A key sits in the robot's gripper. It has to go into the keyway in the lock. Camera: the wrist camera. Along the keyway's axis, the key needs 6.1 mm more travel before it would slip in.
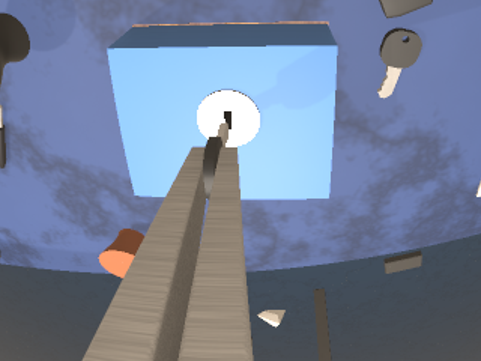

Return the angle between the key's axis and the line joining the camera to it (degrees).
29°

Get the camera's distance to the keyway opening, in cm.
17.4 cm

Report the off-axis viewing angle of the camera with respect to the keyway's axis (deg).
29°

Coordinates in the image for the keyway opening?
[228, 119]

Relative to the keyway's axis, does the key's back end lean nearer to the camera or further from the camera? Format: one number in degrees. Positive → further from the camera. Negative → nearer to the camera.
-1

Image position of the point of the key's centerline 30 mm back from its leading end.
[214, 169]

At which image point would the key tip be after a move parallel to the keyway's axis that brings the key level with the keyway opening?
[226, 121]

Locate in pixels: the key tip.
[225, 128]

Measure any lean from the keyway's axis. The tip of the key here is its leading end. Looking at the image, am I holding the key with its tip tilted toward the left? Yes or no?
No

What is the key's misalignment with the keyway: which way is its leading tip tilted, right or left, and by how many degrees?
Right, 2 degrees

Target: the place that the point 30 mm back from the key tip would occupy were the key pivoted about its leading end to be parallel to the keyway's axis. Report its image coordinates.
[216, 170]
